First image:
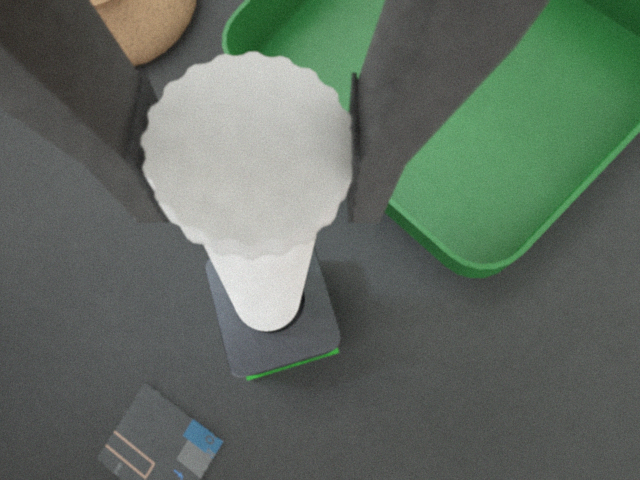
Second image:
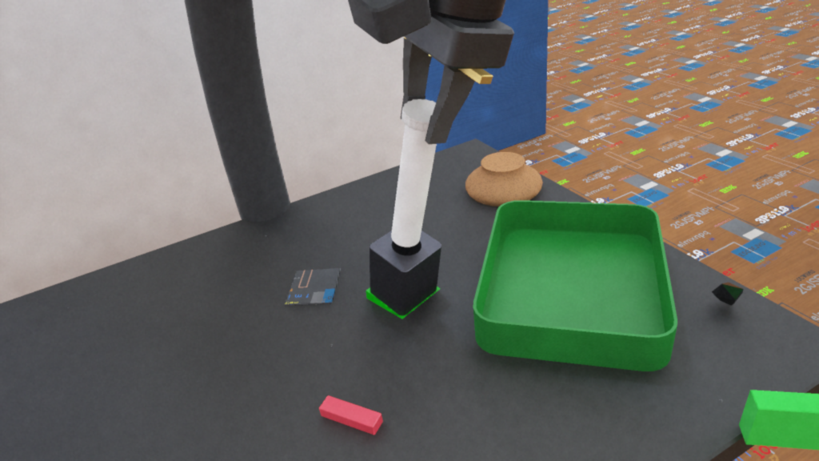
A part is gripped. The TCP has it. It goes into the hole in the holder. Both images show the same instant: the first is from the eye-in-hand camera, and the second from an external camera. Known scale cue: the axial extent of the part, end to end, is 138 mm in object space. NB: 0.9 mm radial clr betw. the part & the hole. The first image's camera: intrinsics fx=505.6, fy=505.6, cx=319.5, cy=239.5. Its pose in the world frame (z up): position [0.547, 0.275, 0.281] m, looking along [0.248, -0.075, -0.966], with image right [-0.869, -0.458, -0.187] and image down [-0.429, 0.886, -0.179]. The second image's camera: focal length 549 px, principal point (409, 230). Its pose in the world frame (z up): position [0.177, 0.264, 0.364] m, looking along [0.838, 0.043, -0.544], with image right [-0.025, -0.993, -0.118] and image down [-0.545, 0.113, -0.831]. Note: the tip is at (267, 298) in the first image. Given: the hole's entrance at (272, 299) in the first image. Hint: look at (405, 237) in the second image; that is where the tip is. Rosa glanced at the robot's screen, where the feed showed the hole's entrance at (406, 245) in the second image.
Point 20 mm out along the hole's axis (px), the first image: (268, 292)
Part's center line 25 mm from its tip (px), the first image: (266, 286)
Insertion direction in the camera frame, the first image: [-0.02, 0.24, 0.97]
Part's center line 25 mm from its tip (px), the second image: (408, 217)
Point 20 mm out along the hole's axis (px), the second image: (407, 229)
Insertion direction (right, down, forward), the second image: [-0.04, 0.74, 0.67]
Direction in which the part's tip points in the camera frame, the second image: [-0.11, 0.72, 0.68]
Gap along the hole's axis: 9 mm
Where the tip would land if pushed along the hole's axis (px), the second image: (405, 244)
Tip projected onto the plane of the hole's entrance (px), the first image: (268, 301)
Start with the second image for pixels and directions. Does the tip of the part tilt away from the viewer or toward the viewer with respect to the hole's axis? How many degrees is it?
1° away
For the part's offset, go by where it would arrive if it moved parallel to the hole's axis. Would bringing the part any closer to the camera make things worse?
No
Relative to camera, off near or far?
Far
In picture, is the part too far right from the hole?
No
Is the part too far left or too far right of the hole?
left
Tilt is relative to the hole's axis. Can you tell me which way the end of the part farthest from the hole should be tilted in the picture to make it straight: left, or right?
Left
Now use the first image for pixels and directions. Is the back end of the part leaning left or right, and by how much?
Right, 3°
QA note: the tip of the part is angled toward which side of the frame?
Left
